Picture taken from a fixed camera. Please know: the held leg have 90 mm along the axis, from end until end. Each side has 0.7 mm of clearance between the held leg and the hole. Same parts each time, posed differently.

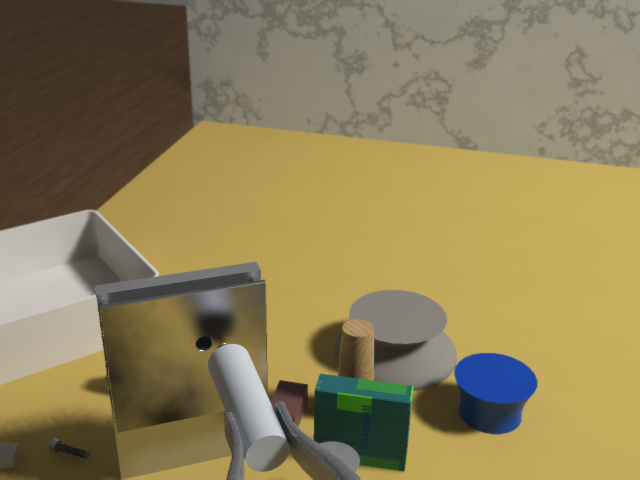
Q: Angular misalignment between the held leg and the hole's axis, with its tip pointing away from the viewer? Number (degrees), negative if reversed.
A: 0
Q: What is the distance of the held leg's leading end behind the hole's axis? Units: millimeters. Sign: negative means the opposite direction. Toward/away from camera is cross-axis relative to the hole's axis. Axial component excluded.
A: 4
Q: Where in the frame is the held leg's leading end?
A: [223, 348]
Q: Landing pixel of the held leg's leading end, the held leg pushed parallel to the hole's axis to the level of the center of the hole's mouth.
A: [221, 343]

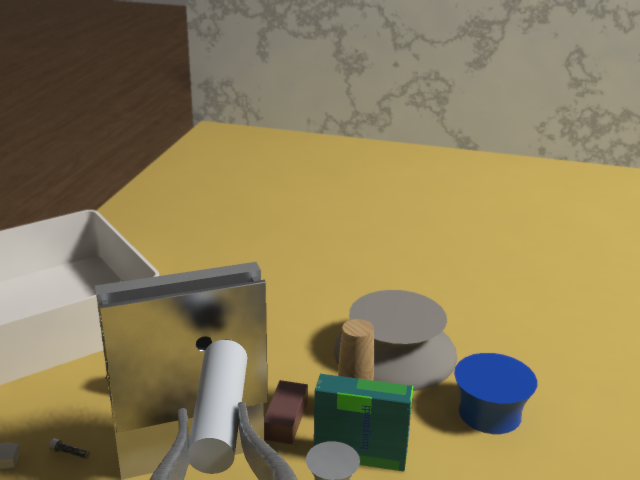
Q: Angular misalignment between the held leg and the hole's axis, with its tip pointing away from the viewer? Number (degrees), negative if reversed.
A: 5
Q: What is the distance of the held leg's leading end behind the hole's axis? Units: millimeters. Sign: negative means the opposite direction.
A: 0
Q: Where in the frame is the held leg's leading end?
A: [227, 343]
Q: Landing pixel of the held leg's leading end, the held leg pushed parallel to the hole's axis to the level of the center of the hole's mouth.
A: [224, 335]

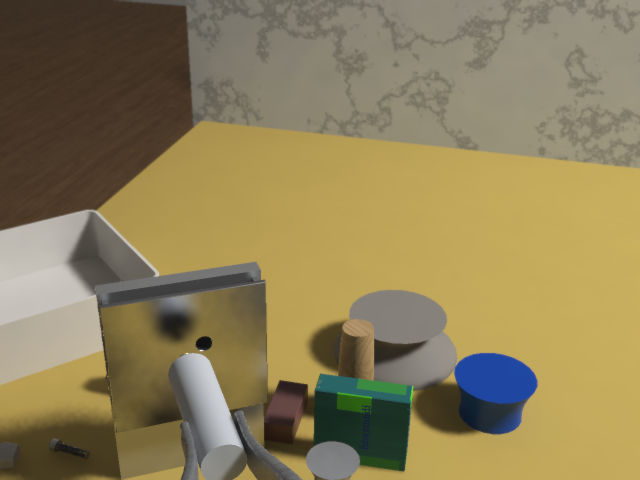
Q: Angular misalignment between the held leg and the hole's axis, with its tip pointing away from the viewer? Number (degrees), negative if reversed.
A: 2
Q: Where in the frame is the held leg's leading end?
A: [185, 359]
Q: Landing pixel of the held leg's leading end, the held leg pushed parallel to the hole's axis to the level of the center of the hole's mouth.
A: [181, 348]

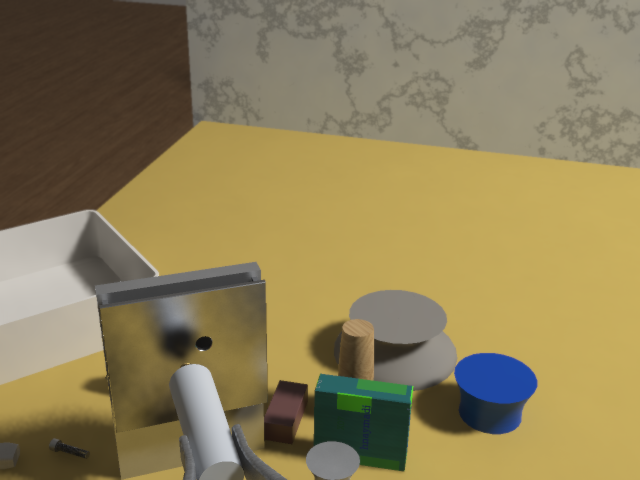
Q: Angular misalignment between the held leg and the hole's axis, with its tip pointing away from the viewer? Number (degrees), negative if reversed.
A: 0
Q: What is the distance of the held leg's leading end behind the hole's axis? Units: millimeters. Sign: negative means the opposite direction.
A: 7
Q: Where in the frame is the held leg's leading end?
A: [186, 368]
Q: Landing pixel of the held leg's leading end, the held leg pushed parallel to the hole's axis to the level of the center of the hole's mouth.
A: [184, 361]

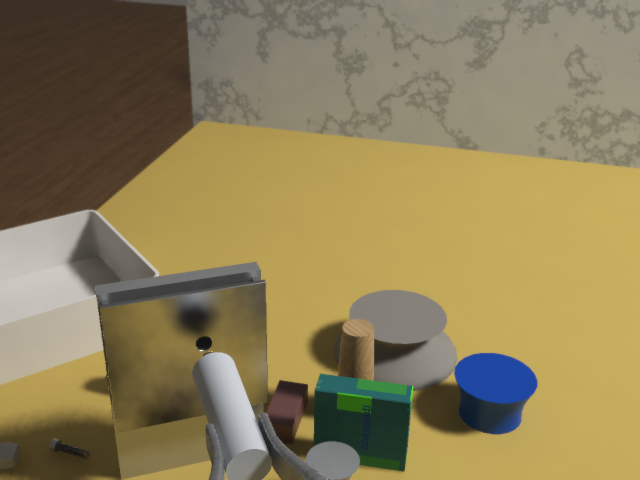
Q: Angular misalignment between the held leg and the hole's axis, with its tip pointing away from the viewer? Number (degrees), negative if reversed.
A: 0
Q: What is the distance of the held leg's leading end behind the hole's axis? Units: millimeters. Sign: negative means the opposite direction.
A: 0
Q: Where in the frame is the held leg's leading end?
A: [208, 356]
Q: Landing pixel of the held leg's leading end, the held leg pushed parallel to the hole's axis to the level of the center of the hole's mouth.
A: [204, 343]

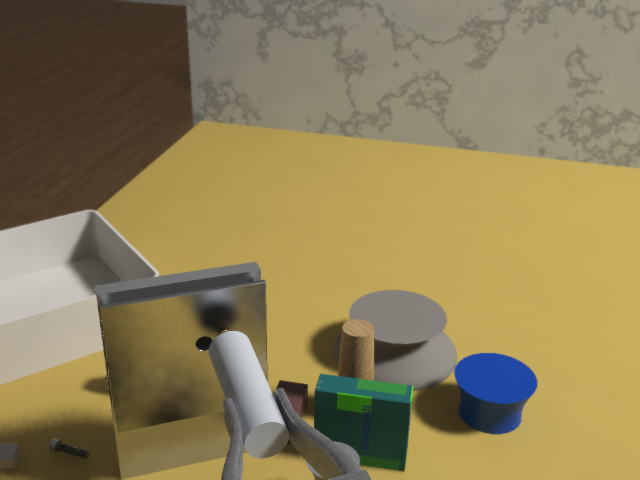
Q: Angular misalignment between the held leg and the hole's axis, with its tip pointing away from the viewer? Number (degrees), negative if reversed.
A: 0
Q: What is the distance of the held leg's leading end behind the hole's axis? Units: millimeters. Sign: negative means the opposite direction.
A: -2
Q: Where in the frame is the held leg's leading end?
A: [224, 336]
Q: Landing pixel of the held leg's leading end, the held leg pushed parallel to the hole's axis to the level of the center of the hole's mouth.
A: [223, 332]

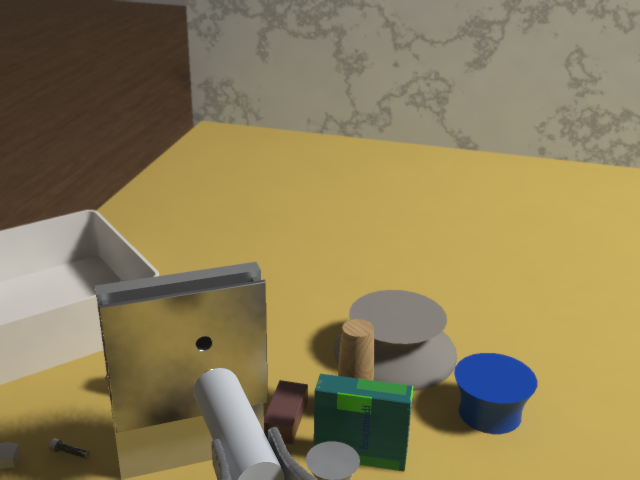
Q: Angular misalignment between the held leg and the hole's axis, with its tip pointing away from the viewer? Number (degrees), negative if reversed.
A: 4
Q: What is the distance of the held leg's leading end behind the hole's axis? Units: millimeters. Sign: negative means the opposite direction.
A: -6
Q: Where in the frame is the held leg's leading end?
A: [209, 375]
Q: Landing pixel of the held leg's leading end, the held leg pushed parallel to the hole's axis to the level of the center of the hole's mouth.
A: [196, 336]

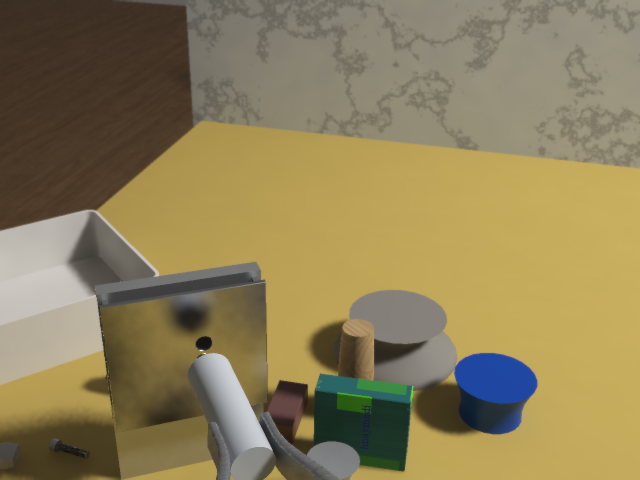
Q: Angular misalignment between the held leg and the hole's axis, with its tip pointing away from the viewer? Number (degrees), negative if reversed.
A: 0
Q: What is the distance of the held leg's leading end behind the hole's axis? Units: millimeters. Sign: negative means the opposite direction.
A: -1
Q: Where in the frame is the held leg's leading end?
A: [202, 358]
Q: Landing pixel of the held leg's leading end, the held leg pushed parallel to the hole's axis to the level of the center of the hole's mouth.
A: [197, 343]
